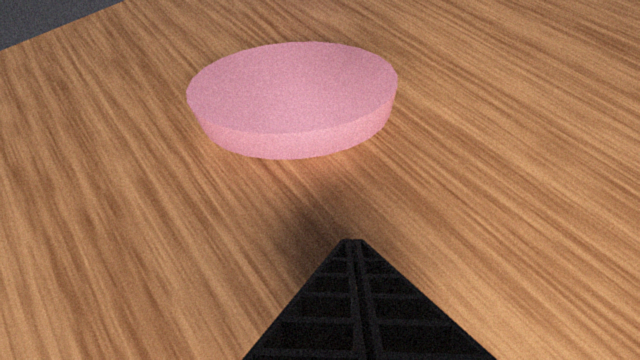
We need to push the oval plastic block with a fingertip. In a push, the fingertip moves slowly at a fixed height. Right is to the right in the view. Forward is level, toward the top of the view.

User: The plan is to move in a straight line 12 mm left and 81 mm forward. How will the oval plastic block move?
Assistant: It slides, and turns counterclockwise by about 15° (seen from above).
